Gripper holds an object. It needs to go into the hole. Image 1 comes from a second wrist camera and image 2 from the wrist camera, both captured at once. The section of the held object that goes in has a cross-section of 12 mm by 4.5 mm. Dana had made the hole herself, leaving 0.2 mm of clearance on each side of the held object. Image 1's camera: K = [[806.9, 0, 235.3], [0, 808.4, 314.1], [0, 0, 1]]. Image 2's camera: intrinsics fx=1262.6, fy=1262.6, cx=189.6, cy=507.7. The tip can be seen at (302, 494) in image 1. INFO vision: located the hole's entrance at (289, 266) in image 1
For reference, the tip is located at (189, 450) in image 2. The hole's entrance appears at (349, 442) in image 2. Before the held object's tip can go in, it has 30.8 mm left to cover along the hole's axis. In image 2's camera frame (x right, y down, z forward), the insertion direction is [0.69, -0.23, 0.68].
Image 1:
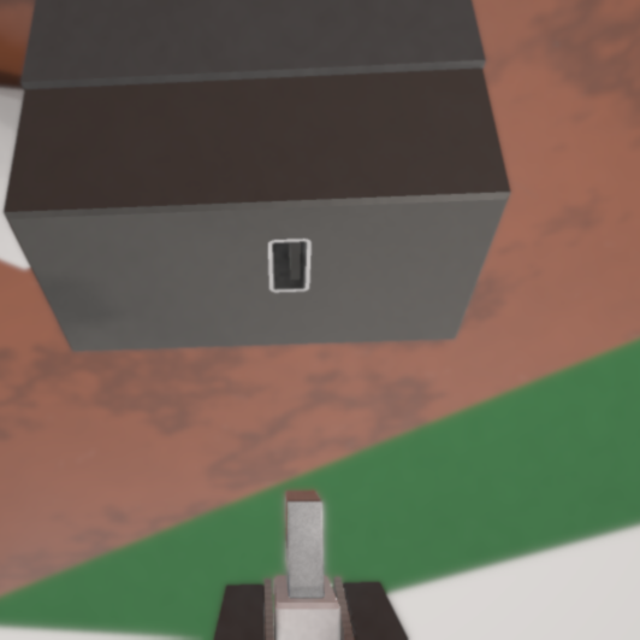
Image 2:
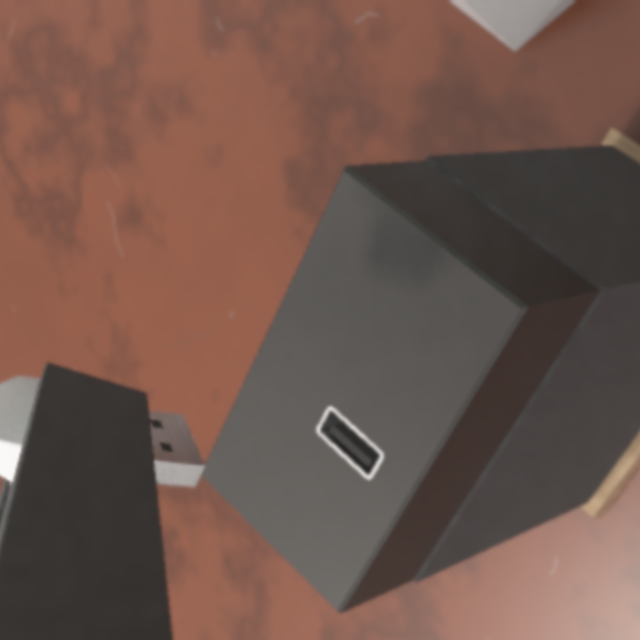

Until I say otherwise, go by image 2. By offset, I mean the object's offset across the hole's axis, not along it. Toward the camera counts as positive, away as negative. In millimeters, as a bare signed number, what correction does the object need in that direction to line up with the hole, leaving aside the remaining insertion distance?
5.4
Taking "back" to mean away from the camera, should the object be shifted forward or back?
forward
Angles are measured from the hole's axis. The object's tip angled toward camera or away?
toward
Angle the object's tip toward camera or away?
away
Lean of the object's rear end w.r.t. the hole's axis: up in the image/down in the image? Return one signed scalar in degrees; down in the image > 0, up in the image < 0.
-20
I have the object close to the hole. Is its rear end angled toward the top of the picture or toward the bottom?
Top
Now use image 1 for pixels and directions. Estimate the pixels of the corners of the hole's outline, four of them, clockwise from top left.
(271, 242), (307, 240), (305, 288), (273, 290)
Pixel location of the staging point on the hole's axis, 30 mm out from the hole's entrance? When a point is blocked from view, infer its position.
(299, 467)
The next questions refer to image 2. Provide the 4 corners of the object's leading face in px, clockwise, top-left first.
(183, 413), (206, 465), (195, 487), (173, 435)
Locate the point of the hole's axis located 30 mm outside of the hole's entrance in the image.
(228, 480)
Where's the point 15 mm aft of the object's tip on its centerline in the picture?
(99, 440)
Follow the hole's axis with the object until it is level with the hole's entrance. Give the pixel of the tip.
(315, 415)
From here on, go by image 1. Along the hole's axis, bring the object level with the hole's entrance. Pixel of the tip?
(292, 296)
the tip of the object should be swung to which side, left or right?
left
